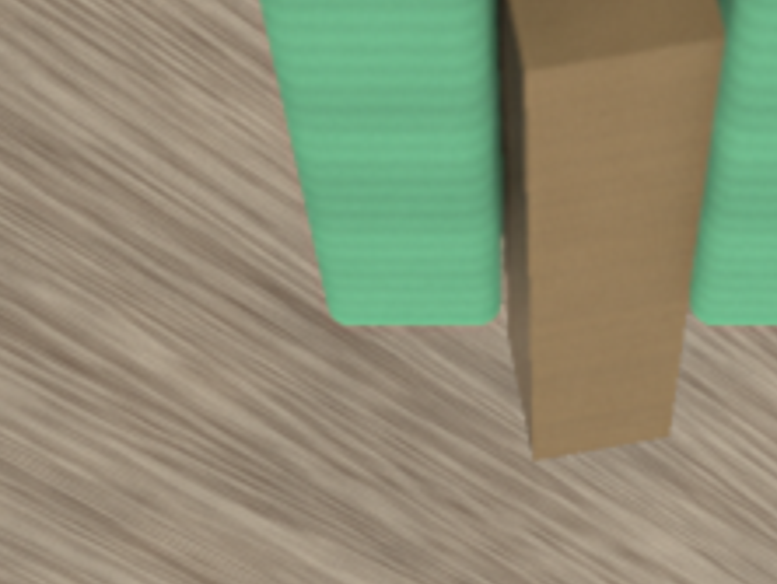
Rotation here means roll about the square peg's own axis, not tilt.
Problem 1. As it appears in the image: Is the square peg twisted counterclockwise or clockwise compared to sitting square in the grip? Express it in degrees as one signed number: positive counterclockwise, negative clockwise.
11
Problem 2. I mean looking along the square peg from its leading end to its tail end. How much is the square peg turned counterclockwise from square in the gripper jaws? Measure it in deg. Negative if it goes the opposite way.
-11
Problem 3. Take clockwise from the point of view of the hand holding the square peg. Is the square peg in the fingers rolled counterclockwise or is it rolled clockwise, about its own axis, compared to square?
Counterclockwise
